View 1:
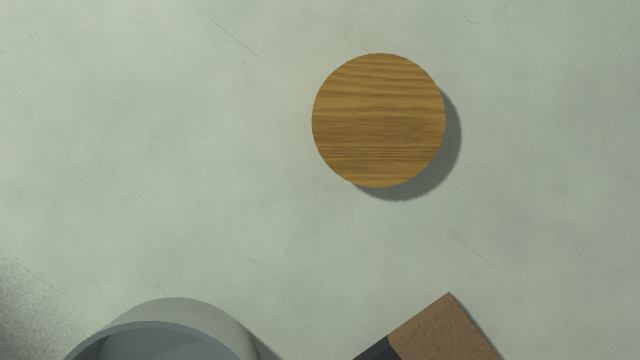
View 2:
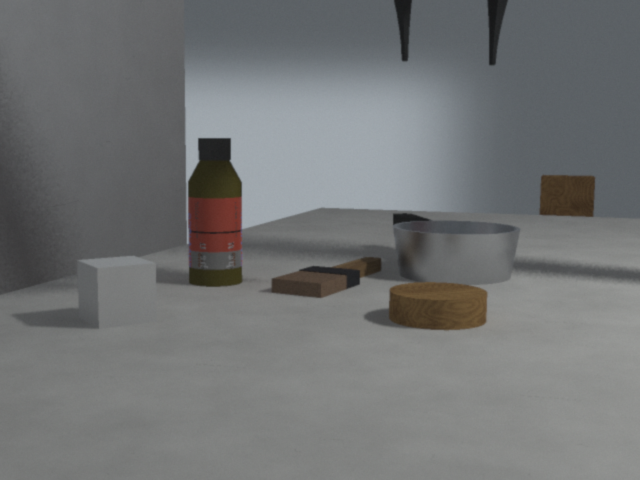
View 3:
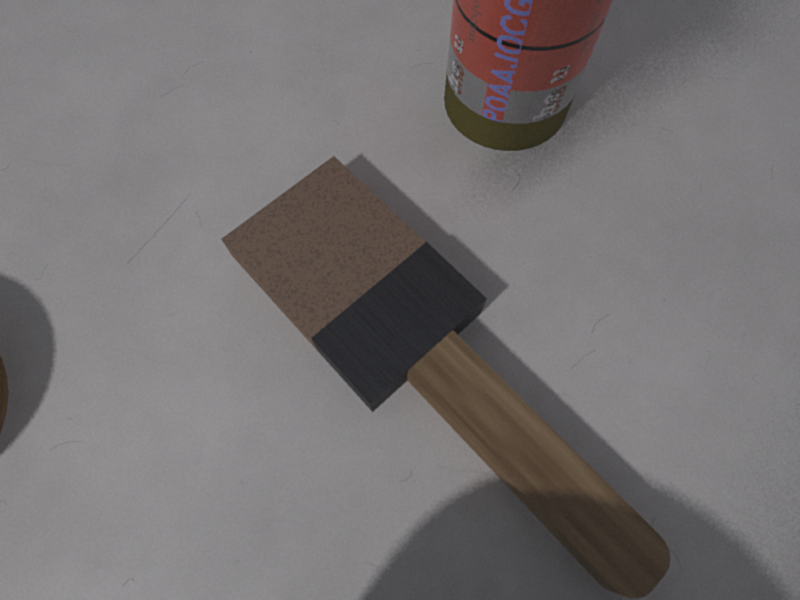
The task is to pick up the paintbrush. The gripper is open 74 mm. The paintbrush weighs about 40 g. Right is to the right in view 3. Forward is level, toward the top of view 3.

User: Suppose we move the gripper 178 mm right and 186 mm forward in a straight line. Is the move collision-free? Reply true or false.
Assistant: true
